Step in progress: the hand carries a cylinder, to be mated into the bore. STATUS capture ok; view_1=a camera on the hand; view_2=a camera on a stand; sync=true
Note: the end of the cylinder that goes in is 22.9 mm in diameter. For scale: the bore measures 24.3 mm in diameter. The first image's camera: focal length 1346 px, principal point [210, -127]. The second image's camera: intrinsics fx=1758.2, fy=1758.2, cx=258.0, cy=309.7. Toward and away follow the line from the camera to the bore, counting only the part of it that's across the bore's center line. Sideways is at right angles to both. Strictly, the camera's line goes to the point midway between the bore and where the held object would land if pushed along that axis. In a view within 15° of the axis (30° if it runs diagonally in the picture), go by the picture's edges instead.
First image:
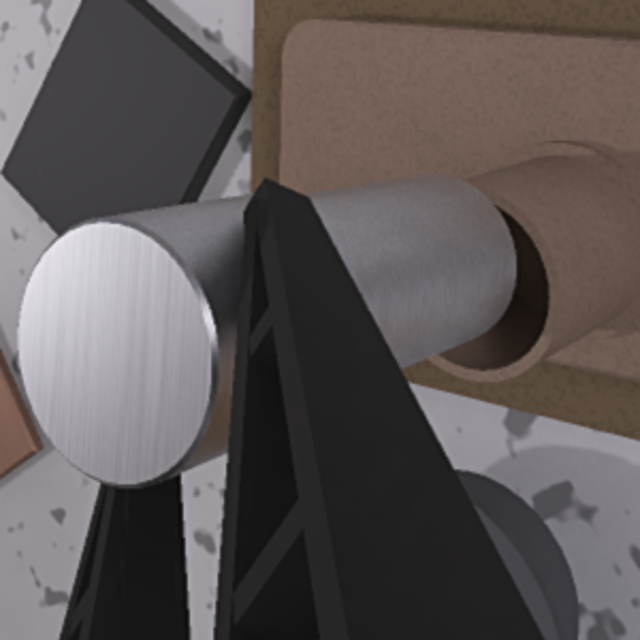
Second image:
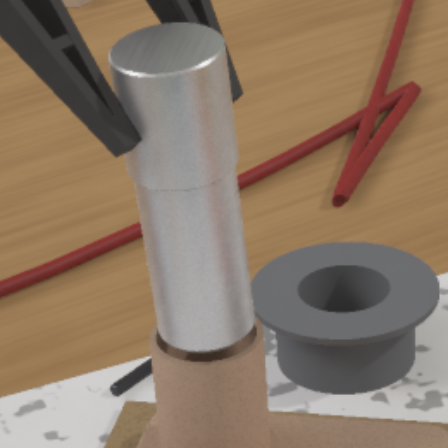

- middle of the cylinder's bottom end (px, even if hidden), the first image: [444, 255]
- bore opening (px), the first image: [469, 282]
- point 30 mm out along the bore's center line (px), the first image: [358, 330]
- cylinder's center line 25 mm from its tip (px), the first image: [357, 280]
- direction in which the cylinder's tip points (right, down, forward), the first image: [0.58, 0.10, 0.81]
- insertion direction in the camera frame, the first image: [0.61, 0.04, 0.79]
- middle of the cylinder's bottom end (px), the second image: [207, 329]
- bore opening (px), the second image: [206, 334]
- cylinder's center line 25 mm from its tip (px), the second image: [194, 239]
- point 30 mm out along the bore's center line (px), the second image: [197, 224]
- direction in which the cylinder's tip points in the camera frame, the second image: [0.10, 0.82, 0.56]
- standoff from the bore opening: 4.2 mm
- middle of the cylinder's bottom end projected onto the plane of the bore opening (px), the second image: [208, 344]
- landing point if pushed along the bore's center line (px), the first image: [459, 250]

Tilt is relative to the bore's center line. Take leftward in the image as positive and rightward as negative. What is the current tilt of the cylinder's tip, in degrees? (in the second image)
-3°

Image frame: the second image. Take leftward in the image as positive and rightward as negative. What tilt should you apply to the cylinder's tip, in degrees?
3°

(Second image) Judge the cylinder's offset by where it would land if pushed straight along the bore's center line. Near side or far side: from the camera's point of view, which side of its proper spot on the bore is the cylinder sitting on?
Near side

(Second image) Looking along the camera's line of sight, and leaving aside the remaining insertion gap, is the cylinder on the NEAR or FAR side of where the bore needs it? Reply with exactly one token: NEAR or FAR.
NEAR

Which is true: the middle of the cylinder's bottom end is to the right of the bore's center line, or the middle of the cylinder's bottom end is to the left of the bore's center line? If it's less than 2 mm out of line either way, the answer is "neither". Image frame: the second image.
neither

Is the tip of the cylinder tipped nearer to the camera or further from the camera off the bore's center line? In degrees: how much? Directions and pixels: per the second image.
3 degrees further

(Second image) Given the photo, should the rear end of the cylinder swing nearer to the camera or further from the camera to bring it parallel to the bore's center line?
further

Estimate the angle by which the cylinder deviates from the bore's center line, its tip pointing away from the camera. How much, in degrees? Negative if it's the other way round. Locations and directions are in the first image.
4

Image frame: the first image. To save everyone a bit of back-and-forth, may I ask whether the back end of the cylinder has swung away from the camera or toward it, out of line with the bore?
Toward
